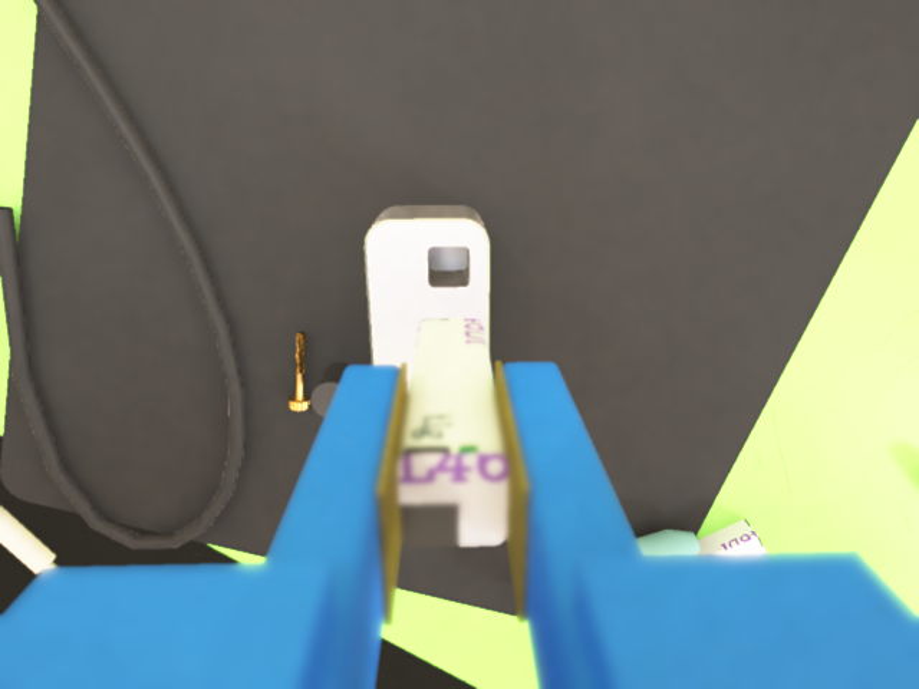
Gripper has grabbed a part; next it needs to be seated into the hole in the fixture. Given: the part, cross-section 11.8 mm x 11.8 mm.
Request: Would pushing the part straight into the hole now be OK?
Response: Yes. It's lined up and straight, so slide it straight in.

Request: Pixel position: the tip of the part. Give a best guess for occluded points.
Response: (451, 349)

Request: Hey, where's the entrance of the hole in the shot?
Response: (448, 267)

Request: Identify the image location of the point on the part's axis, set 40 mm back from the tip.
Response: (452, 462)

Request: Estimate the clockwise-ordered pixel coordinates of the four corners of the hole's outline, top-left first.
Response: (427, 246), (469, 245), (470, 287), (428, 287)

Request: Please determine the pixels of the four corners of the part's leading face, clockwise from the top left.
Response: (417, 319), (483, 318), (483, 379), (419, 380)

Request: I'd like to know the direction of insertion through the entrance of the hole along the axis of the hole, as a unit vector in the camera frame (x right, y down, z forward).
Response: [-0.02, -0.34, 0.94]

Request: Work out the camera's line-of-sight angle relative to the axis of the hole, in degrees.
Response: 12.9°

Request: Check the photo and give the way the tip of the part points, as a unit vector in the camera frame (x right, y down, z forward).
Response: [-0.02, -0.33, 0.94]

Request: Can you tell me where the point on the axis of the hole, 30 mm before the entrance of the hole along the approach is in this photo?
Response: (449, 295)

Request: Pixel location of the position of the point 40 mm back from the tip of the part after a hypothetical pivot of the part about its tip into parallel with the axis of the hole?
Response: (454, 464)

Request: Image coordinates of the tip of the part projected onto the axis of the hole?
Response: (451, 349)

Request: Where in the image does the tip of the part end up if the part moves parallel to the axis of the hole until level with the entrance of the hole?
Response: (448, 267)

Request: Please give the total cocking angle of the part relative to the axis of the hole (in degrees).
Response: 0.6°

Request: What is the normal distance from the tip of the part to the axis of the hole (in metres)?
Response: 0.0001 m
